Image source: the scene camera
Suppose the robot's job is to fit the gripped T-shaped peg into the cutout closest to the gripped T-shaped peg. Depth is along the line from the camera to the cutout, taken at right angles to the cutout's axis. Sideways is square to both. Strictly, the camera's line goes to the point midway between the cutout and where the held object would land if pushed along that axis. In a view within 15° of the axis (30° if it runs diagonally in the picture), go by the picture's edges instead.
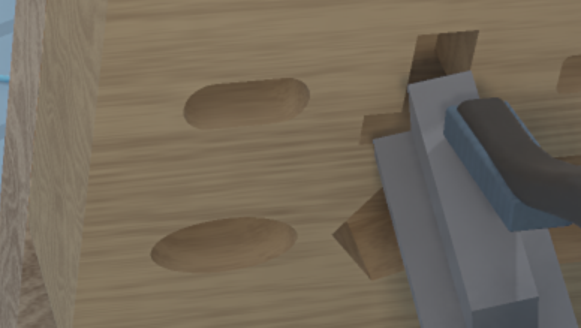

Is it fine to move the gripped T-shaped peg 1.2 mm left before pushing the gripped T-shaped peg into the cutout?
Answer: Not yet. That move goes the wrong way. Swing the gripped T-shaped peg's tail end 9° right and 16° to the near side, pivoting on its tip. Twist it 17° clockwise, as seen from its tail end. Move the gripped T-shaped peg 1.2 mm right. Then slide it straight in.
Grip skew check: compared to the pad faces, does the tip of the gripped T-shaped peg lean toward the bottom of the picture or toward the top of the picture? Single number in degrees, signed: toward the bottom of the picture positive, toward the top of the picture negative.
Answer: -30
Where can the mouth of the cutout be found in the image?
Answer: x=436, y=86
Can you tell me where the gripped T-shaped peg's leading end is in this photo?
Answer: x=441, y=110
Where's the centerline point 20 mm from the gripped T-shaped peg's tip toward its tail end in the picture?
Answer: x=466, y=197
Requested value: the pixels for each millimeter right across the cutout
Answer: 4.9
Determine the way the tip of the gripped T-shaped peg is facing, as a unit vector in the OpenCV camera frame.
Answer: [-0.17, -0.83, 0.53]
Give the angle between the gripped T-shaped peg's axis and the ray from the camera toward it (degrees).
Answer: 64
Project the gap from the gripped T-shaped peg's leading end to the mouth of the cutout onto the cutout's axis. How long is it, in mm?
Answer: 6.4 mm
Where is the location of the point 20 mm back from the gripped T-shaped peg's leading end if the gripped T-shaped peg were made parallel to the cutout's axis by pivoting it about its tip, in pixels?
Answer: x=473, y=177
